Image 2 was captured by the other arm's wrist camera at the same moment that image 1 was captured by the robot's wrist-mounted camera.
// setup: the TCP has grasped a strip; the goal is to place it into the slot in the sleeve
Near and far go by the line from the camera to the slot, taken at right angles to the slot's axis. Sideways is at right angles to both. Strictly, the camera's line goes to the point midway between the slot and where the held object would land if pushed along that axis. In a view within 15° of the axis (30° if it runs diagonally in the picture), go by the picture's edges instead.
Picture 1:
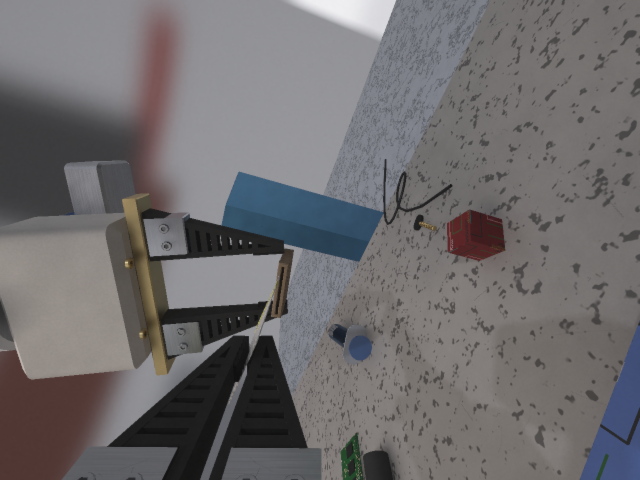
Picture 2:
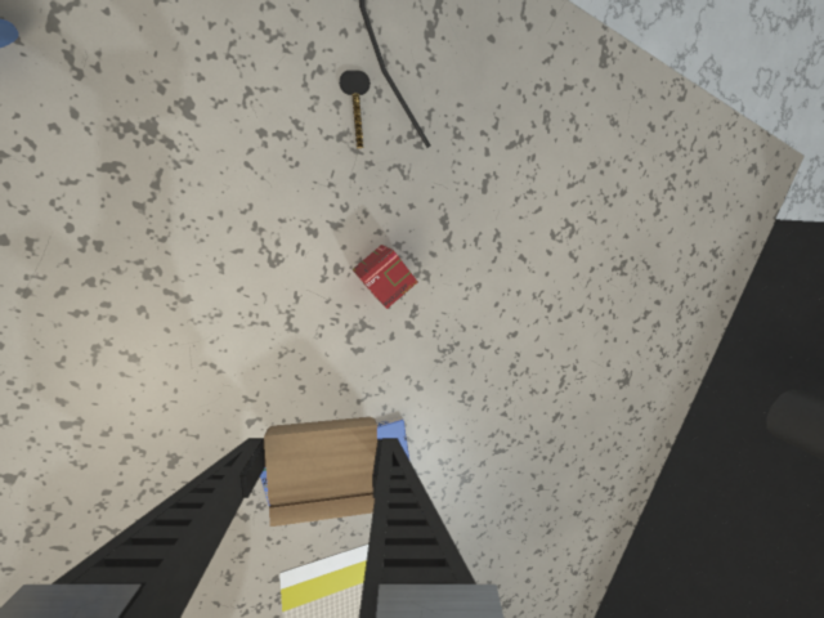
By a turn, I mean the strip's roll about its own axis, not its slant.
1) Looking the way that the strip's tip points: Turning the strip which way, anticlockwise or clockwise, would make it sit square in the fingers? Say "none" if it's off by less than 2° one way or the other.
Anticlockwise
